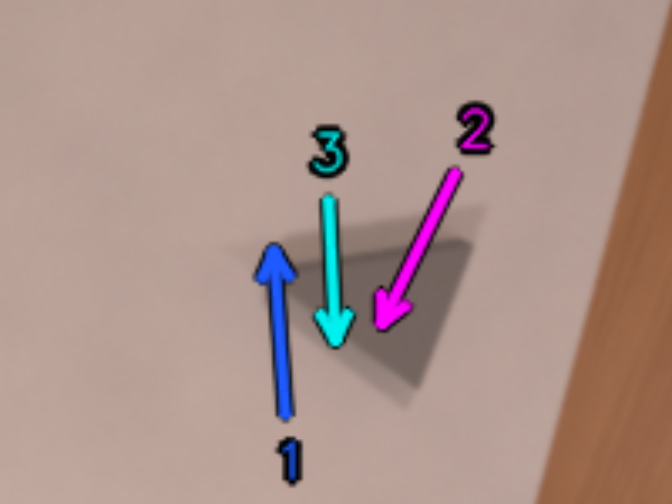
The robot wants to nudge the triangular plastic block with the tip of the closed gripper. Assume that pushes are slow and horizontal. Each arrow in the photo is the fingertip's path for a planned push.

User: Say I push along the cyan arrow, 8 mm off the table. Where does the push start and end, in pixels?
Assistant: From (328, 200) to (335, 340)

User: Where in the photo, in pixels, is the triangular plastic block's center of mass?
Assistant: (381, 301)

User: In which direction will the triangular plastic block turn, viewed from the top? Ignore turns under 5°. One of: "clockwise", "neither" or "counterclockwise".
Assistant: counterclockwise
